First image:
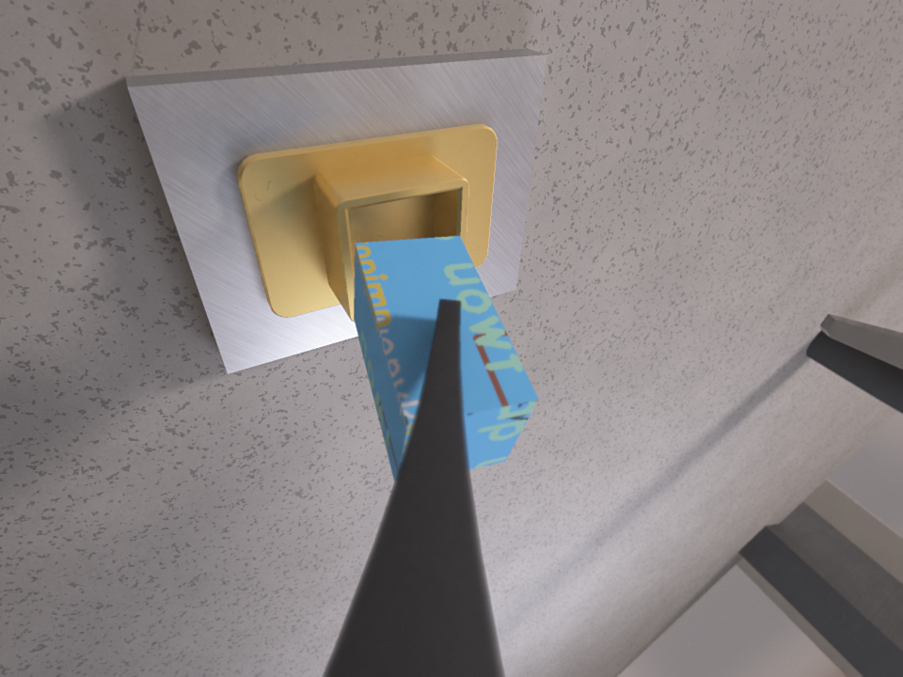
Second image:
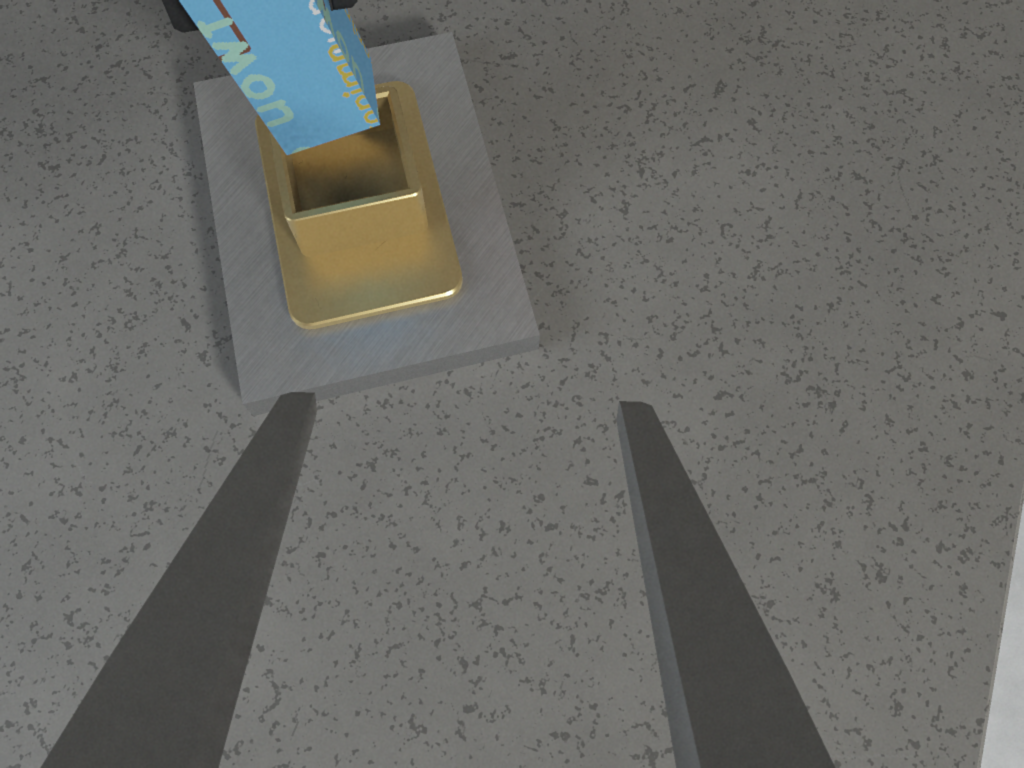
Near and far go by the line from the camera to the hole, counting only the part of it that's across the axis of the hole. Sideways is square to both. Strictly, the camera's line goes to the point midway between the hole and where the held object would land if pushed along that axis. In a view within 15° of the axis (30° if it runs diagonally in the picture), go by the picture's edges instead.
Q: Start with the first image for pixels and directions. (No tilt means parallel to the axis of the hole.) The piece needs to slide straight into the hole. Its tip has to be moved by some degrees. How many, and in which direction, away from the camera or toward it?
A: 5 degrees, away from the camera.
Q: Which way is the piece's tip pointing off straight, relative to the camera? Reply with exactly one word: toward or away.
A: toward
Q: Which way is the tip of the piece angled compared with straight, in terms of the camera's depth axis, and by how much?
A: Toward the camera, 5°
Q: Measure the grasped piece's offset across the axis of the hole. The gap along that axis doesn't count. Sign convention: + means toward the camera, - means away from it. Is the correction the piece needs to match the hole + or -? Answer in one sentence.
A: The correction is -.
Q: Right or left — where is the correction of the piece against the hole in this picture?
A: Right
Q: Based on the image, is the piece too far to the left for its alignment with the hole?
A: Yes
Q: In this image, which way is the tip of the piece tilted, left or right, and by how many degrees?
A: Right, 15 degrees
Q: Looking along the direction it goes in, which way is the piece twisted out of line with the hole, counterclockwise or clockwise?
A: It's twisted 3° clockwise out of line.
